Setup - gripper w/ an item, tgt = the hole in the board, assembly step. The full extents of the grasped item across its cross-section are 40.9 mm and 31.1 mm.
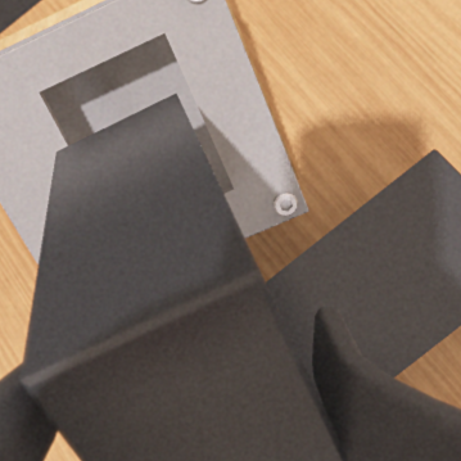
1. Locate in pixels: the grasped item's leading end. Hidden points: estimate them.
(154, 194)
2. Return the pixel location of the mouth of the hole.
(140, 142)
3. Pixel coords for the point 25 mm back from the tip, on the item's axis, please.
(163, 237)
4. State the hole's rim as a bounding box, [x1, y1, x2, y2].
[38, 32, 234, 239]
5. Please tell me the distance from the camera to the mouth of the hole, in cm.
18.6 cm
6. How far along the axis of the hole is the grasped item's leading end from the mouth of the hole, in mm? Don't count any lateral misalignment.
21 mm
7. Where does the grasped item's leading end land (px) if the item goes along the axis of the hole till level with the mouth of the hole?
(155, 169)
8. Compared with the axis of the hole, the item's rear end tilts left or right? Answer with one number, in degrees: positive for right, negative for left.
5
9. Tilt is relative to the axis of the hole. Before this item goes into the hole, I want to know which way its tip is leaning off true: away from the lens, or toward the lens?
Toward the lens
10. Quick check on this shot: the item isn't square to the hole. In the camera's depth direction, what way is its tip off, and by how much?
Toward the camera, 2°
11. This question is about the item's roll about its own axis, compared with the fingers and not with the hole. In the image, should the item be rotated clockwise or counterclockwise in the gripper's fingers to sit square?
clockwise
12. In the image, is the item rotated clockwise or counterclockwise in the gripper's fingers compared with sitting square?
counterclockwise
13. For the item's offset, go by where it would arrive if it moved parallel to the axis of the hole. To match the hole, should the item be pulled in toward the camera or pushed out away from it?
Pulled in
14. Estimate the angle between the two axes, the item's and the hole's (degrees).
5 deg
